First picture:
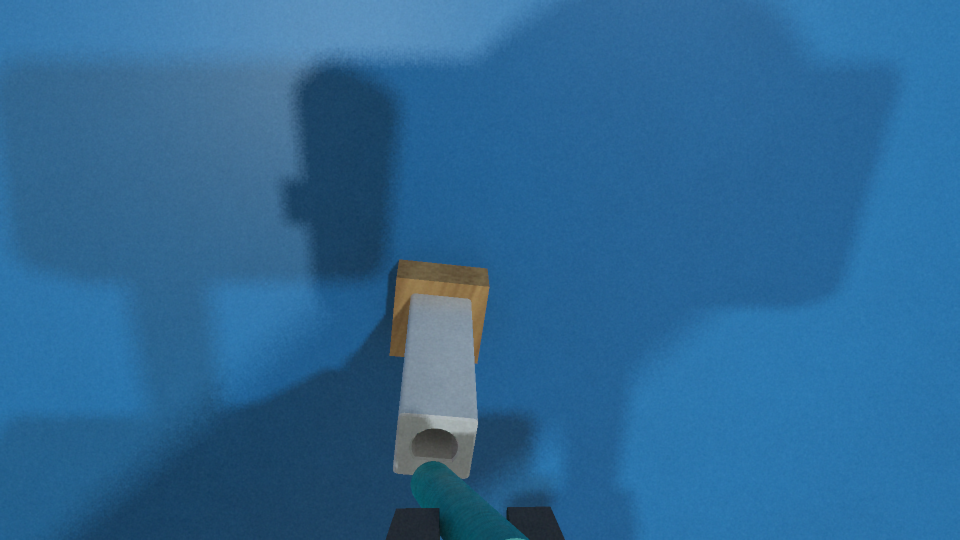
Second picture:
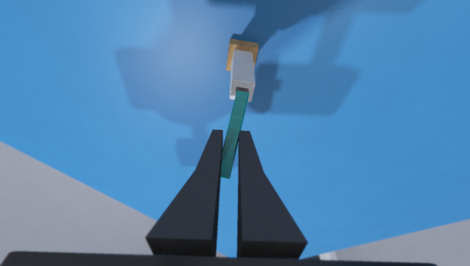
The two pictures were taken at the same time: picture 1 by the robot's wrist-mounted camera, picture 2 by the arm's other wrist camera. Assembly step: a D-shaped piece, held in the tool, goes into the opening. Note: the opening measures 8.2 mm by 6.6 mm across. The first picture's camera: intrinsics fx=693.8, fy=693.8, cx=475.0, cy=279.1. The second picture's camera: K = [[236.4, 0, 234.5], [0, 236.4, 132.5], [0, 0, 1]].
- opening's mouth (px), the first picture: [434, 448]
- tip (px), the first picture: [432, 483]
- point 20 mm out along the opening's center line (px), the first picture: [432, 538]
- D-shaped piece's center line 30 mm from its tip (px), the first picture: [471, 527]
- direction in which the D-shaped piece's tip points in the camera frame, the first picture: [-0.22, 0.10, 0.97]
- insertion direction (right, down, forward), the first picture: [-0.03, -0.46, 0.89]
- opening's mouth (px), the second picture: [242, 91]
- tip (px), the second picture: [242, 92]
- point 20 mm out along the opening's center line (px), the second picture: [242, 111]
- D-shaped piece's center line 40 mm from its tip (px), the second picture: [227, 160]
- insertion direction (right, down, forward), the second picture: [0.01, -0.68, 0.74]
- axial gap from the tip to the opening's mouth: 6 mm
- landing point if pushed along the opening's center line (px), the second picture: [242, 87]
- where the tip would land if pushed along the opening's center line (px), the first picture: [433, 460]
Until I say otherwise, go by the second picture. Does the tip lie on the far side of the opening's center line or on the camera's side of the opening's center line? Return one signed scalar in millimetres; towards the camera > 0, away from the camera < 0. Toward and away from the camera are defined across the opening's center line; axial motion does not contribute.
3
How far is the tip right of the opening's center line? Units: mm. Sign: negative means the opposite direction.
0
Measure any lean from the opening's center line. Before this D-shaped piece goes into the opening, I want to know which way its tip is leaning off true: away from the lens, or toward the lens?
Toward the lens
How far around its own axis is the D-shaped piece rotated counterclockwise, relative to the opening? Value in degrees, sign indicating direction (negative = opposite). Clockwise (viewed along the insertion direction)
7
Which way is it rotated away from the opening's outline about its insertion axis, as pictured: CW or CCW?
CCW
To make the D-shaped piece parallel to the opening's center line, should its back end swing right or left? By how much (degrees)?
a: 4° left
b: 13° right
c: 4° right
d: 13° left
b
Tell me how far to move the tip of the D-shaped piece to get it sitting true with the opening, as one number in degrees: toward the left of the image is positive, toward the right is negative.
13°
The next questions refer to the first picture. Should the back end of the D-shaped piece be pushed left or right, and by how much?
Left, 10°
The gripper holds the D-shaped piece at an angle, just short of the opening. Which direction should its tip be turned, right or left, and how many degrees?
Right, 10 degrees
